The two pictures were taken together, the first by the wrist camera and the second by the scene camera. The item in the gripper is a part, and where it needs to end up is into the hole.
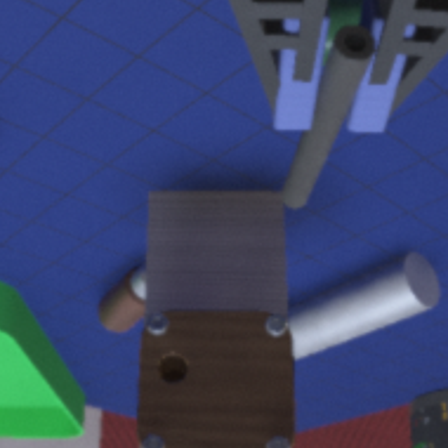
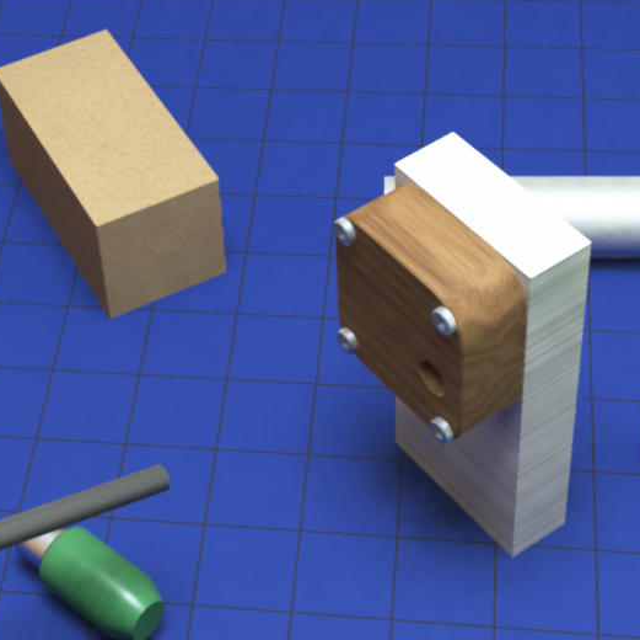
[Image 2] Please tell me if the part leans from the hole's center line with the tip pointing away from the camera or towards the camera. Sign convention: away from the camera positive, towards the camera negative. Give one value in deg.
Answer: +12
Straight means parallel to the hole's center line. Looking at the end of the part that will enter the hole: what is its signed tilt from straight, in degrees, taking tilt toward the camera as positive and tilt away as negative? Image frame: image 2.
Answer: -12°
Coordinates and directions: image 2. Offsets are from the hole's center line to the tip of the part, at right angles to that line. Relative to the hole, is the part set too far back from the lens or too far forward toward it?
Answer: Too far back from the lens, 39.8 mm.
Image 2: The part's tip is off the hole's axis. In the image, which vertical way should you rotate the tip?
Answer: Up
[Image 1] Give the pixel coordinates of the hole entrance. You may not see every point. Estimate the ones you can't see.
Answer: (172,368)
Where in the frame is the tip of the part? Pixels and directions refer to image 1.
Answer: (294,195)
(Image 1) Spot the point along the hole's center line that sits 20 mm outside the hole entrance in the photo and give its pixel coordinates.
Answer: (170,344)
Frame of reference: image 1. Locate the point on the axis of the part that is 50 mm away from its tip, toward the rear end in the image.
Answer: (323,123)
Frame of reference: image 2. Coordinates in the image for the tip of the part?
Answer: (162,477)
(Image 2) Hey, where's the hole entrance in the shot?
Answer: (431,377)
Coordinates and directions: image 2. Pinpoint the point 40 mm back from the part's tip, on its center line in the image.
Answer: (24,526)
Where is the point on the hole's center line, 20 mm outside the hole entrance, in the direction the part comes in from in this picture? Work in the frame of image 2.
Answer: (366,417)
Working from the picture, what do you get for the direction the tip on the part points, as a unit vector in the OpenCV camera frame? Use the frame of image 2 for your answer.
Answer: [0.83, -0.21, 0.51]
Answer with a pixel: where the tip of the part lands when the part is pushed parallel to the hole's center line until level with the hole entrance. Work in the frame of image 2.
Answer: (350,367)
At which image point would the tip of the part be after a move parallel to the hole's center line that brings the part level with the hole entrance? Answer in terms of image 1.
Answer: (276,293)
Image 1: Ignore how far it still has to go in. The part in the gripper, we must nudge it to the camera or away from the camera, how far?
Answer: To the camera, 27.7 mm.
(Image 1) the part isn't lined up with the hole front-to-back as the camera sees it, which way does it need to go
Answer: forward, toward the camera
